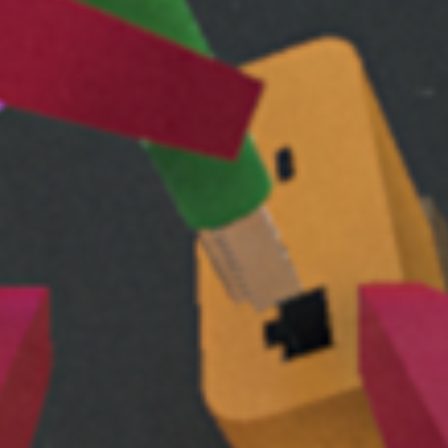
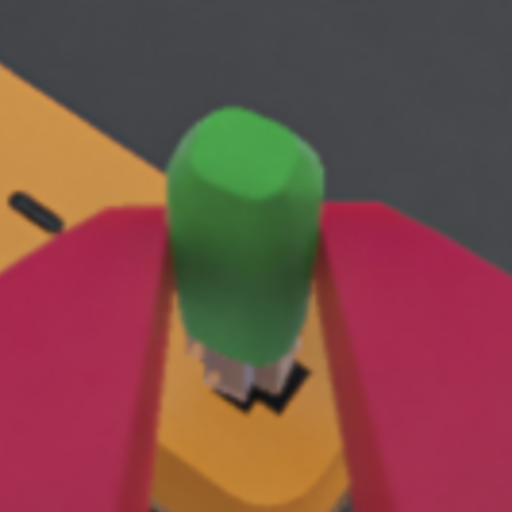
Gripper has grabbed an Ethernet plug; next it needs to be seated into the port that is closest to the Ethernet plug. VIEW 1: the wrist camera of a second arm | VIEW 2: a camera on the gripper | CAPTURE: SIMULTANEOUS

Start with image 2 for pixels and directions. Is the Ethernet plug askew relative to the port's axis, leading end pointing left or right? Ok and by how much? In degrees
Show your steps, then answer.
Leading end at (243, 351)
50 mm back along its center line: (244, 180)
If it were straight, that would be at (244, 180)
The difference has a component of 0.0 px right
At about 11.11 px/mm, that's 0.0 / 11.11 = 0.0 mm
Its tail end leans asin(0.0 / 50) = 0° that way
Answer: 0°
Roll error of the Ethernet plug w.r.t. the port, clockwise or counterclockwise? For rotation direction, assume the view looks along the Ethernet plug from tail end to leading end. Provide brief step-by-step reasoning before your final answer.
Across its leading end, its midline runs from (199, 331) to (288, 371)
Matched to the port, that would run from (204, 323) to (284, 379)
So it's rolled about 11° counterclockwise
Answer: counterclockwise
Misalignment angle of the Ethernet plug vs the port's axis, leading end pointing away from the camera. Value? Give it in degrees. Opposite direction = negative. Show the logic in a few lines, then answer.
Leading end at (243, 351)
50 mm back along its center line: (244, 180)
If it were straight, that would be at (244, 180)
The difference has a component of 0.0 px toward the camera
At about 10.12 px/mm, that's 0.0 / 10.12 = 0.0 mm
Its tail end leans asin(0.0 / 50) = 0° that way
Answer: 0
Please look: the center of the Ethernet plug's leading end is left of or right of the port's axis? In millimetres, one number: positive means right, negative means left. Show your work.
Leading end at (243, 351), port at (256, 366)
Gap along the axis ≈ 8.5 mm
Pushed straight in, it lands at (243, 372)
Its miss has a component of 12.2 px left
Scale that way ≈ 8.12 px/mm
Offset = 12.2 / 8.12 = 1.5 mm
Answer: -1.5
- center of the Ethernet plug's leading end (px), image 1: (270, 277)
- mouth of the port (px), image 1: (304, 323)
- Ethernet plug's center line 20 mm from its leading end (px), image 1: (210, 163)
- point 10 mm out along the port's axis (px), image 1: (277, 269)
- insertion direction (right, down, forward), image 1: [0.38, 0.75, 0.54]
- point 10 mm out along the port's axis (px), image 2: (256, 341)
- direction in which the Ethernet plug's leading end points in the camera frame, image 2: [-0.01, 0.48, 0.88]
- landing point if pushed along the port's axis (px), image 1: (293, 322)
